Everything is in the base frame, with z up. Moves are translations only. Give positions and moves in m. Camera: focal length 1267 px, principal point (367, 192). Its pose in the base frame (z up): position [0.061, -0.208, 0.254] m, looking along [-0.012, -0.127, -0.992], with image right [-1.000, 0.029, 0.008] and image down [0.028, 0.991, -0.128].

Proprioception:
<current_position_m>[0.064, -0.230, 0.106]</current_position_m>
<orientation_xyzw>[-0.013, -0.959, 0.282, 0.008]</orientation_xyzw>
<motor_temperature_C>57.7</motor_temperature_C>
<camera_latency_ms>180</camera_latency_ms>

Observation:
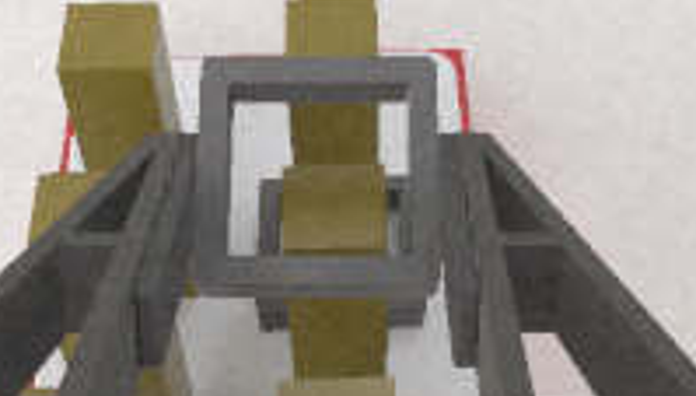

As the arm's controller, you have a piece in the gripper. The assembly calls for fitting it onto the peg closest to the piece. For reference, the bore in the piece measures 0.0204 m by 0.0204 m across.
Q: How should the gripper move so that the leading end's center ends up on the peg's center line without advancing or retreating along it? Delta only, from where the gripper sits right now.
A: [-0.002, -0.001, -0.001]
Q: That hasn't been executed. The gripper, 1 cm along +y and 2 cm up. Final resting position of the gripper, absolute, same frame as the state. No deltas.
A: [0.064, -0.220, 0.126]
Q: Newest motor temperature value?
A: 57.7 C
